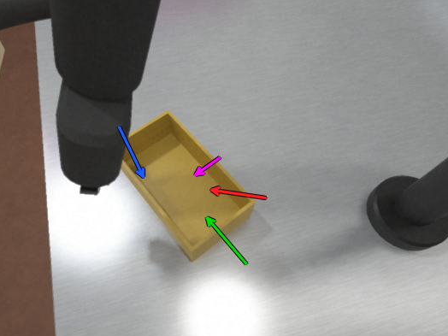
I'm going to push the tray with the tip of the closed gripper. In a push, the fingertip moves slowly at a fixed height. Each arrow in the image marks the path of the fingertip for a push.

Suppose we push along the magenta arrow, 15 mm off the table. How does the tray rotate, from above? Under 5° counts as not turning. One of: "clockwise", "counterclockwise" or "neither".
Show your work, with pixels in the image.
The push goes from (219, 157) to (195, 174).
In the image, it goes mostly left.
The center of mass is at (180, 184).
The push's line passes through the center of mass.
Pushing left, through the center of mass, slides it with almost no turn.
Answer: neither
